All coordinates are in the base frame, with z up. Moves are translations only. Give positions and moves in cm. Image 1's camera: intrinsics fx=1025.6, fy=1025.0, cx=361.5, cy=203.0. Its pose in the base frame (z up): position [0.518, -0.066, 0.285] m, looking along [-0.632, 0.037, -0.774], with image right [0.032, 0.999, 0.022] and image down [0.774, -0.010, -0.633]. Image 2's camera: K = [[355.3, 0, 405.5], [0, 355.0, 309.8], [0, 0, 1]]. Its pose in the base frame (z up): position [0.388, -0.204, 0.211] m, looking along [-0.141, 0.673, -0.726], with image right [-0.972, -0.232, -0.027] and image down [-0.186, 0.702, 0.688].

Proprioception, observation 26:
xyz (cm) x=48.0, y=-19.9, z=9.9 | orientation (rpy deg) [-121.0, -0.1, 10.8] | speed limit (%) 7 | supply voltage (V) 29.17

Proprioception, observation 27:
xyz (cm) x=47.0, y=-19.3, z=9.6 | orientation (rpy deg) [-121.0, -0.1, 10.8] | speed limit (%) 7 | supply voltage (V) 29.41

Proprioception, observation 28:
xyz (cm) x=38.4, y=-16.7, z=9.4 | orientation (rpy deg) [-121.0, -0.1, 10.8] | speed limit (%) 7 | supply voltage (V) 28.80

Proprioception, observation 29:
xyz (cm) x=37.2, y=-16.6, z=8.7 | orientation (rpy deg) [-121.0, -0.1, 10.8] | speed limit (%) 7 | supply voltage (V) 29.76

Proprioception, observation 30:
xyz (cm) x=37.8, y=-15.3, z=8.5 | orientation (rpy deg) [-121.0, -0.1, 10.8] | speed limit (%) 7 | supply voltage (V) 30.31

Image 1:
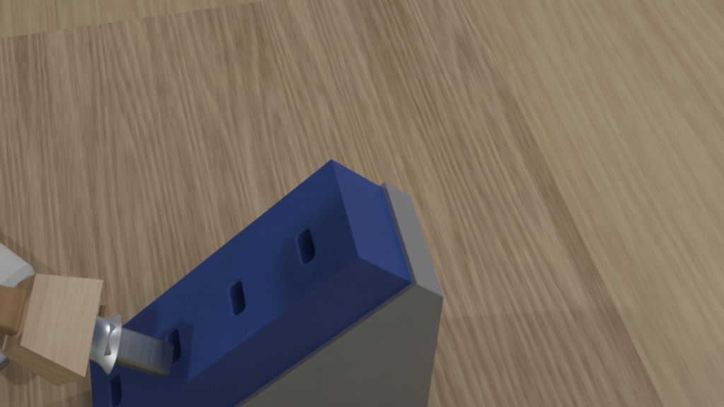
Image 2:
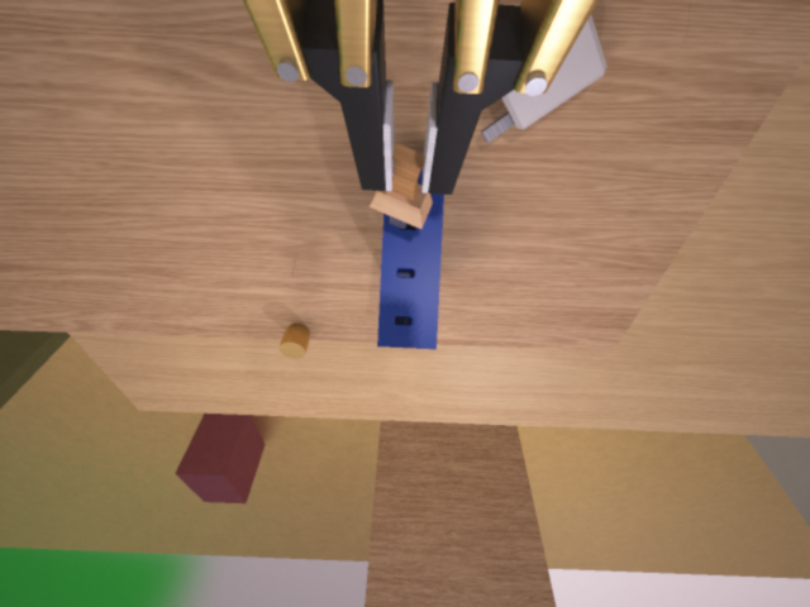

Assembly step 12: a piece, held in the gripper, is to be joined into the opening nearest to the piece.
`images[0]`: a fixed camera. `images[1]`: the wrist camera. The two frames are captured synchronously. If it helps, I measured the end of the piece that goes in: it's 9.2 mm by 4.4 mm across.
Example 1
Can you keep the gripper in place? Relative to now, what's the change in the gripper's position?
x=0.0, y=0.0, z=0.0
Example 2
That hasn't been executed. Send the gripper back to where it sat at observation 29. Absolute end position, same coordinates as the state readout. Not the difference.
x=37.2, y=-16.6, z=8.7
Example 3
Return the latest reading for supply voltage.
30.31 V
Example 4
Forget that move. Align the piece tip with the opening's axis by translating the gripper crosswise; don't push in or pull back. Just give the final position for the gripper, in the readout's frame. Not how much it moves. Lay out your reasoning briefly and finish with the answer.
Now at x=37.8, y=-15.3, z=8.5
Move by x=-0.5, y=-0.1, z=0.0
x: 37.8 - 0.5 = 37.3
y: -15.3 - 0.1 = -15.4
z: 8.5 + 0.0 = 8.5
So: x=37.3, y=-15.4, z=8.5
